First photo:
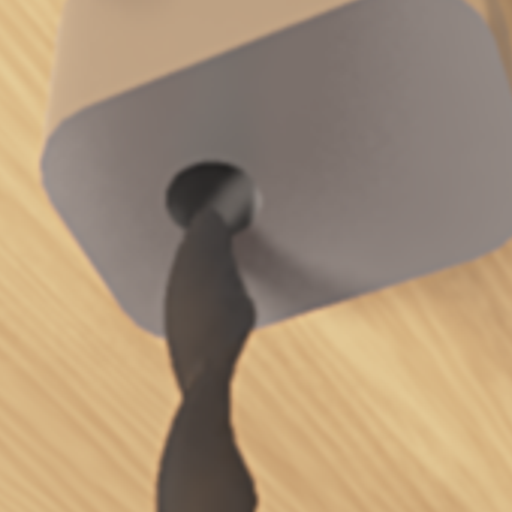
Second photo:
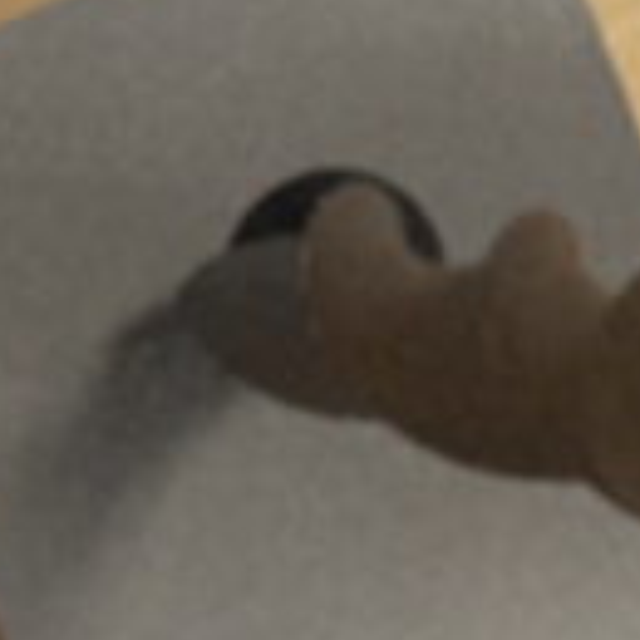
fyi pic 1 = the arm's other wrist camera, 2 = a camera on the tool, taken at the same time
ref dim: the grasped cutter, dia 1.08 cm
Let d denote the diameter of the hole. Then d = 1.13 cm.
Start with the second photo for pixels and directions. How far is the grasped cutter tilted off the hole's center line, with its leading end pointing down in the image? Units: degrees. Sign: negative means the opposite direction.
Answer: 0
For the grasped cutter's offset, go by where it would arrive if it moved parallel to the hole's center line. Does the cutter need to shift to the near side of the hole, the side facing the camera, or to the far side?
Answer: far
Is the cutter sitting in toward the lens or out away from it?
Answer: in
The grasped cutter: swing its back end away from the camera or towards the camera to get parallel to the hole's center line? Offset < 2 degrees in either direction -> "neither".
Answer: neither
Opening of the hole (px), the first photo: (212, 201)
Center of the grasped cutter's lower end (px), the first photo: (212, 242)
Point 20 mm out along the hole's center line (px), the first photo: (210, 317)
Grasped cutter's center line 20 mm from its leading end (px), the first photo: (209, 363)
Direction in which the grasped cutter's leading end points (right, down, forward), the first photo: [0.00, -0.82, 0.58]
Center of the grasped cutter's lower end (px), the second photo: (286, 286)
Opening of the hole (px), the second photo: (334, 283)
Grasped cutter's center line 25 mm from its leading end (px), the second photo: (433, 321)
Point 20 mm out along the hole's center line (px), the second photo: (458, 308)
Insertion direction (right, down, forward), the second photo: [-0.45, -0.02, 0.89]
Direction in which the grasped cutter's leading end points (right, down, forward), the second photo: [-0.43, -0.02, 0.90]
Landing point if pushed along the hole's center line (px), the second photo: (267, 282)
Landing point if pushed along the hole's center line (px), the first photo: (212, 223)
